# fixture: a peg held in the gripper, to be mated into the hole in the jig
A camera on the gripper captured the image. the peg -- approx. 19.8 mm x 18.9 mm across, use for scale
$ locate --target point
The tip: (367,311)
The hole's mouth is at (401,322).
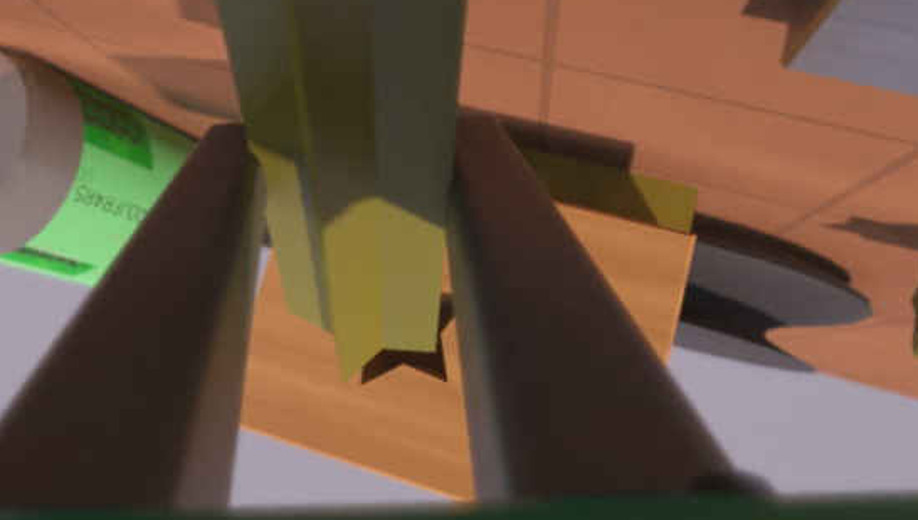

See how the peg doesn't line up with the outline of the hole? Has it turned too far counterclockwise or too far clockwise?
counterclockwise

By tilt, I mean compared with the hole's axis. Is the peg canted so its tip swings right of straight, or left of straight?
Left

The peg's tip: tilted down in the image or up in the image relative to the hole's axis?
Down

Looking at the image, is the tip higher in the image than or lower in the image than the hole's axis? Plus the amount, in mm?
Lower, 0.4 mm

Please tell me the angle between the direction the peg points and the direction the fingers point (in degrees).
61°

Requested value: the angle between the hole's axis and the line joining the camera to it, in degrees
11°

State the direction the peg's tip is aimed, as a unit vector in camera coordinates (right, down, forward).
[0.03, 0.54, 0.84]

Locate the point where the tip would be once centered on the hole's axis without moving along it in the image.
(368,308)

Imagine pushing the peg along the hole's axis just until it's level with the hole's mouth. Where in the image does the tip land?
(400,324)
